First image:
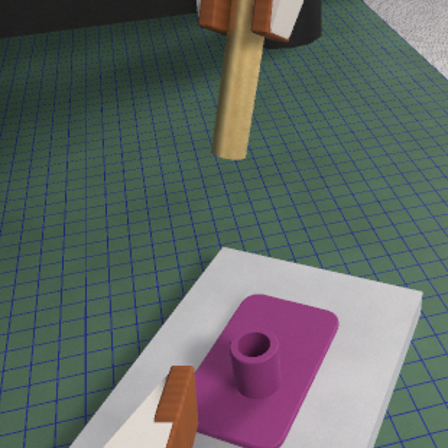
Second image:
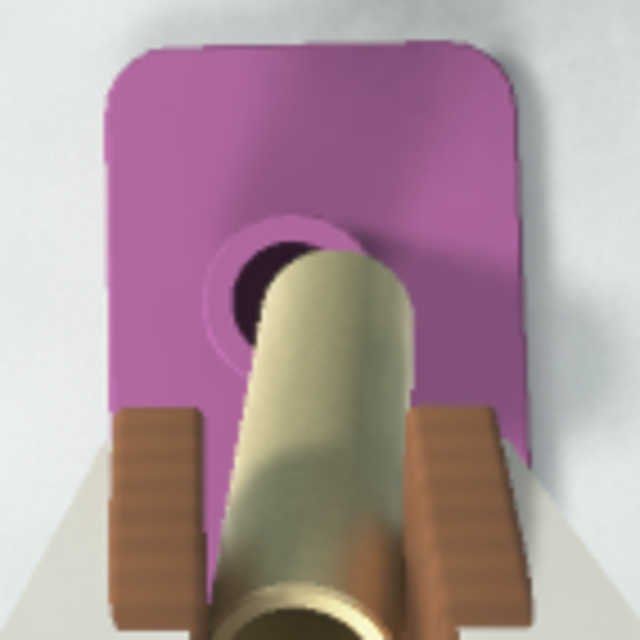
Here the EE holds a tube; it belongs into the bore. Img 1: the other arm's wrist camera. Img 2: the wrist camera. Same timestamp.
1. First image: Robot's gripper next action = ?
Tilt the tube's back end 15 deg left and 15 deg closer to the camera, pivoting on its tip. Then slide it straight in.
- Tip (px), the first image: (228, 154)
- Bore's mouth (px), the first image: (253, 344)
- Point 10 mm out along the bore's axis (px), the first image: (251, 326)
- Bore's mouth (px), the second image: (292, 302)
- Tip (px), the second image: (337, 320)
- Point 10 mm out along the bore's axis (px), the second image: (296, 304)
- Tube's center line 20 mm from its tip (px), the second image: (324, 440)
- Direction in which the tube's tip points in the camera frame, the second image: [0.11, -0.24, 0.97]
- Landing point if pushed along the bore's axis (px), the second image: (292, 296)
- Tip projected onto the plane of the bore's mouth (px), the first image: (253, 345)
